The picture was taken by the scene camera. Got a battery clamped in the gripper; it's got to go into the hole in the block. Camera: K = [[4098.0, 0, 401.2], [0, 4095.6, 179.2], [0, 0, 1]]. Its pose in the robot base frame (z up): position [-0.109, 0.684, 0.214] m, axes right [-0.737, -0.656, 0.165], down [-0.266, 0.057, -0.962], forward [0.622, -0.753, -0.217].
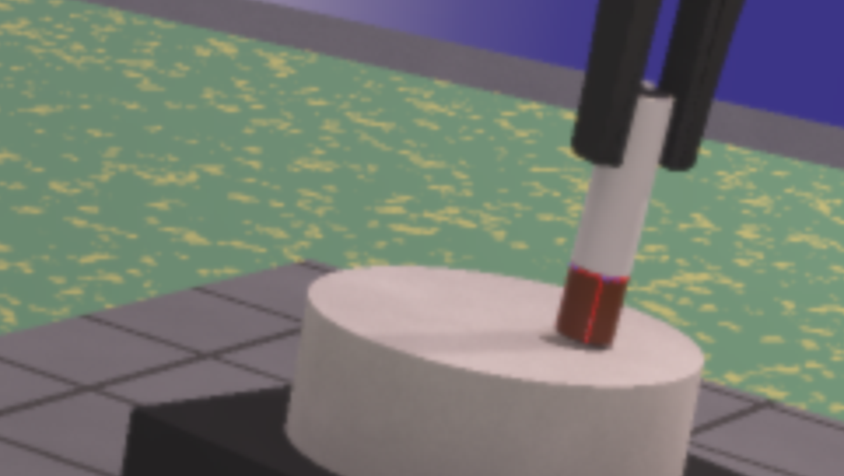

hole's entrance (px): (573, 339)
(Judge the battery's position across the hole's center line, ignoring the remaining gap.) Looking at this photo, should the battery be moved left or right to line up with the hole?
It should be moved left.
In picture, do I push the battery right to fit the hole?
No
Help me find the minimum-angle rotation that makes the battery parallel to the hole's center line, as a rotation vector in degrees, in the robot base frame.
[-2, 3, 0]
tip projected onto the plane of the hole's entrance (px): (583, 338)
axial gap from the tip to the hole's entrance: 0.4 mm
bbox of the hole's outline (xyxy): [539, 328, 607, 349]
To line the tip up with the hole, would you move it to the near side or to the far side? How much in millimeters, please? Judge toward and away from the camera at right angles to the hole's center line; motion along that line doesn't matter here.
Unclear from this view: probably between 7.0 mm to the near side and 3.0 mm to the far side. A closer look or another angle would help.
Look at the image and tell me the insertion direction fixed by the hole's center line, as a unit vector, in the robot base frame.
[0.00, 0.00, -1.00]
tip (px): (583, 336)
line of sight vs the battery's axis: 76°
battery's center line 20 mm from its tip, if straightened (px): (604, 223)
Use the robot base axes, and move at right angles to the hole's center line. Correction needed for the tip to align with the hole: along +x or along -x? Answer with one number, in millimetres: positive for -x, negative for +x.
-0.3
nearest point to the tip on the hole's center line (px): (573, 336)
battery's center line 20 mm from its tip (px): (611, 225)
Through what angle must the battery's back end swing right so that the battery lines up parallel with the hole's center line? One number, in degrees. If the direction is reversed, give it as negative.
-3
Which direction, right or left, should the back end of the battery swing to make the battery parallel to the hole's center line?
left
